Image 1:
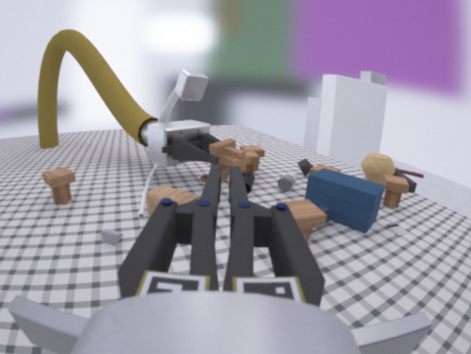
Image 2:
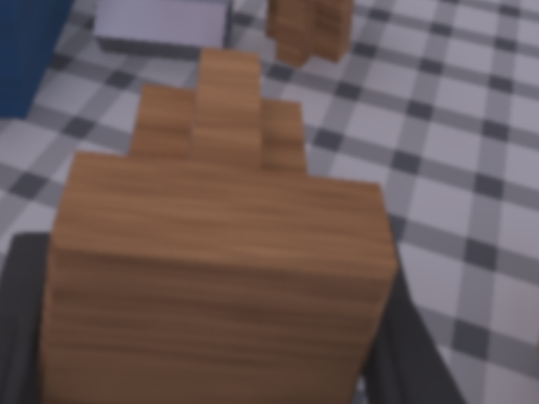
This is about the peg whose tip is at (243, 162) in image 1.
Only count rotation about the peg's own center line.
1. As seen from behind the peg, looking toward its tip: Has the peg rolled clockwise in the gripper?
yes

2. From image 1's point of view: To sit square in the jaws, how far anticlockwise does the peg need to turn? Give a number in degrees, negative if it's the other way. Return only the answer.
-8

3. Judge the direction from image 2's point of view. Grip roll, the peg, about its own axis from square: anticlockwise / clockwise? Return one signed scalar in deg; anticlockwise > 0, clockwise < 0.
-8
